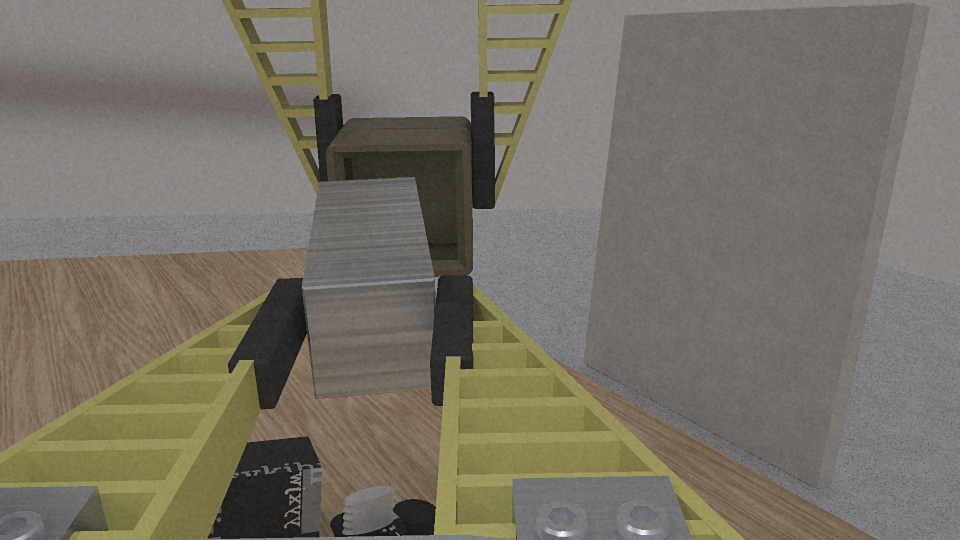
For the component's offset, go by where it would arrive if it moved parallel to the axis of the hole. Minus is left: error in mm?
-6.5 mm
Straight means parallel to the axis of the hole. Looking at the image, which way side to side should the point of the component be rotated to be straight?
Right
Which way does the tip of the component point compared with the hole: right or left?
Left
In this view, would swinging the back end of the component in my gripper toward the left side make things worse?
No
